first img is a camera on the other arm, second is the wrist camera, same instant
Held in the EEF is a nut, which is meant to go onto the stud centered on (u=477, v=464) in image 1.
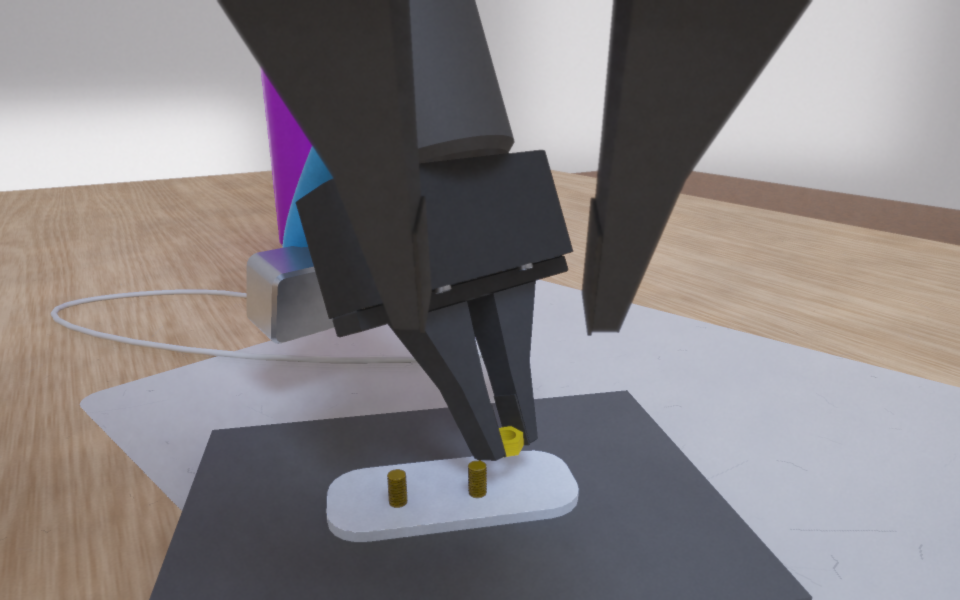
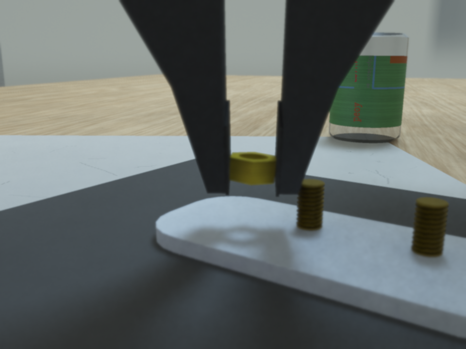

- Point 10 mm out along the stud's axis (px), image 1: (476,436)
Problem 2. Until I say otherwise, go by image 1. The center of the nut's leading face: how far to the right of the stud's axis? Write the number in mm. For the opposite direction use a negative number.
+9.3
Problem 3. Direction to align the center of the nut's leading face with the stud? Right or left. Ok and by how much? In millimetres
Left, 9.3 mm
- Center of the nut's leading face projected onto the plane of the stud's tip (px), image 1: (506,449)
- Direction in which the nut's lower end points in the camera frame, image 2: [-0.07, 0.97, 0.24]
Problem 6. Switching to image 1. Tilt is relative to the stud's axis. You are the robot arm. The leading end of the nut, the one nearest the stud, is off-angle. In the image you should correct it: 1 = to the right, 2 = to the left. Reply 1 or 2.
2
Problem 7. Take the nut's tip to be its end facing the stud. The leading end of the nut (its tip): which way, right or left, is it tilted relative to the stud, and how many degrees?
Right, 2°
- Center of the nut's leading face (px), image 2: (251,179)
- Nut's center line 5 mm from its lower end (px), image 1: (506,435)
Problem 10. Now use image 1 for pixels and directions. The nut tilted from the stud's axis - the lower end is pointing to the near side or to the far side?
Far side
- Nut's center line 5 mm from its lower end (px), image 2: (253,156)
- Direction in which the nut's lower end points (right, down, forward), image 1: [0.05, 0.93, 0.36]
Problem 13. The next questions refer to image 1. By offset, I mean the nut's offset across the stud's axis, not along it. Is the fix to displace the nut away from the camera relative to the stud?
No
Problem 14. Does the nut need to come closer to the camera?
Yes.
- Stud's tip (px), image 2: (311,182)
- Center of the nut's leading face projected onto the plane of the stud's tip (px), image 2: (251,181)
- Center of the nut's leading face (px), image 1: (506,448)
